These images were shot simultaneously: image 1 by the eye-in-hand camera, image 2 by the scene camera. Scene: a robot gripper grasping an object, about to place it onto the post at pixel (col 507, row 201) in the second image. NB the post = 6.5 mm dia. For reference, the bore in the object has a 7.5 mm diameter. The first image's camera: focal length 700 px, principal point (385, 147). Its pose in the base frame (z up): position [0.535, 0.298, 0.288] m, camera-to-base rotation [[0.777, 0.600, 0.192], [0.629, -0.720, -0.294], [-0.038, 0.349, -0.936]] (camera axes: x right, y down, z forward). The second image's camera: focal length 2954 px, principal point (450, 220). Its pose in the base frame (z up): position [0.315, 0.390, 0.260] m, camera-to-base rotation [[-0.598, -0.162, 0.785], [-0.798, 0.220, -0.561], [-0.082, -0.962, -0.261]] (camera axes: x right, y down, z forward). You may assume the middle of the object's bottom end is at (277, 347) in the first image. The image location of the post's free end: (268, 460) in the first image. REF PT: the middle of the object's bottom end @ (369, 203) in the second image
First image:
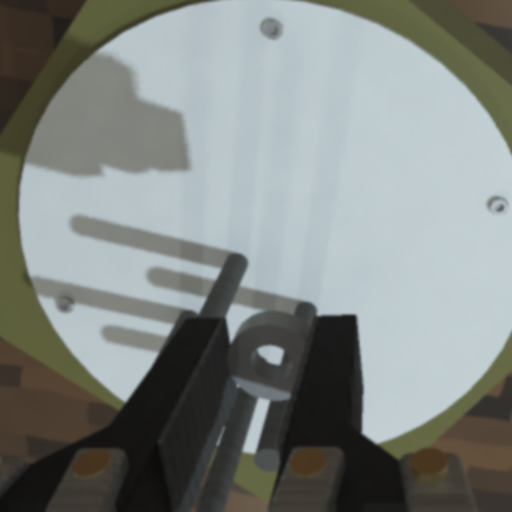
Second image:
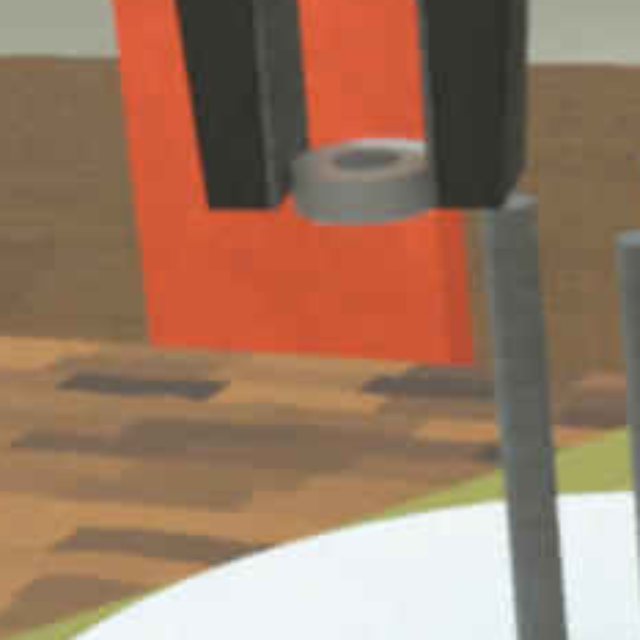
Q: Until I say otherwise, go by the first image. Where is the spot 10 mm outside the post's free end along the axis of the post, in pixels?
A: (259, 498)
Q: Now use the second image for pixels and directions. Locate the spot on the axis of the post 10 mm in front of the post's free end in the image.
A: (501, 119)
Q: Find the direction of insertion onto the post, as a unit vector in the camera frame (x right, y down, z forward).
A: [0.08, 0.96, 0.26]
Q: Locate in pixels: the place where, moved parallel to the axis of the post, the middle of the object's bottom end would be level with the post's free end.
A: (377, 295)
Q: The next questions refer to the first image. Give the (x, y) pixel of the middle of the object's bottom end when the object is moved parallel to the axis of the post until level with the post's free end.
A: (286, 315)
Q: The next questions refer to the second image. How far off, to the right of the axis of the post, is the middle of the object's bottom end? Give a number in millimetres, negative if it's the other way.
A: -15
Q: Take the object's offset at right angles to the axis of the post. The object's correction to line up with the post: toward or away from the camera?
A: Away
